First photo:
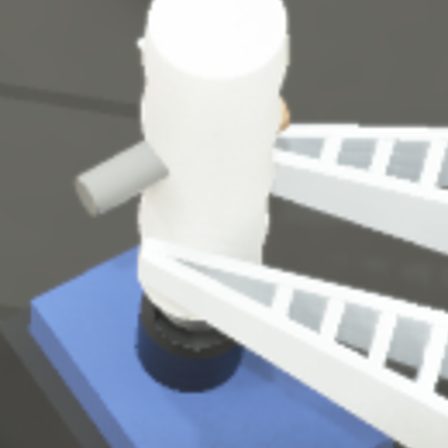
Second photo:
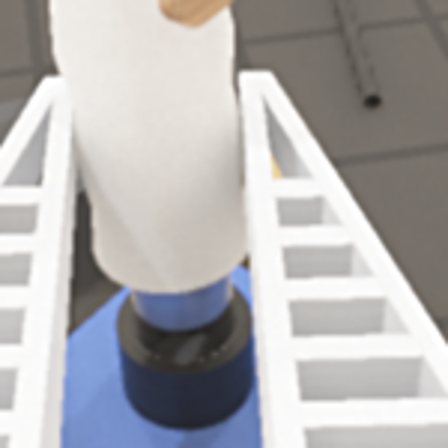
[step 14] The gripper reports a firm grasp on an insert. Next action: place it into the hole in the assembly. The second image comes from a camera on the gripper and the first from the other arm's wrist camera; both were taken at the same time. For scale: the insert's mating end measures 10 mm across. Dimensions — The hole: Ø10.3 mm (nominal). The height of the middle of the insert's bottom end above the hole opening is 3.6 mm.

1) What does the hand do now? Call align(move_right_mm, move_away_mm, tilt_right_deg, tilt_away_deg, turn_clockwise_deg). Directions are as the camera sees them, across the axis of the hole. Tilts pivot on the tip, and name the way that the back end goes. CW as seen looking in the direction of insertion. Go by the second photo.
align(0.0, 0.0, 3, -2, 0)
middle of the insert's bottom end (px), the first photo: [197, 296]
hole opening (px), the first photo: [194, 311]
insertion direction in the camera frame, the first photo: [0.01, 0.53, 0.85]
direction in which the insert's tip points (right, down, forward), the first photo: [0.06, 0.50, 0.87]
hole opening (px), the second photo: [184, 320]
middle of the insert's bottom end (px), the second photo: [182, 295]
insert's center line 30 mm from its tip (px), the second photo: [143, 41]
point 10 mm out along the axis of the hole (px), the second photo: [179, 248]
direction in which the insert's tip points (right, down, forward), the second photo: [0.10, 0.80, 0.59]
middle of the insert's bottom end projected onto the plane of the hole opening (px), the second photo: [184, 320]
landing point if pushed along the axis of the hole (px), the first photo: [195, 311]
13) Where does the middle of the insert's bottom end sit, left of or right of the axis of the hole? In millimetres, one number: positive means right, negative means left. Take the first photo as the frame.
0
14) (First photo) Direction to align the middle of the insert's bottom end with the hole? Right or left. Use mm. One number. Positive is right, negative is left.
0
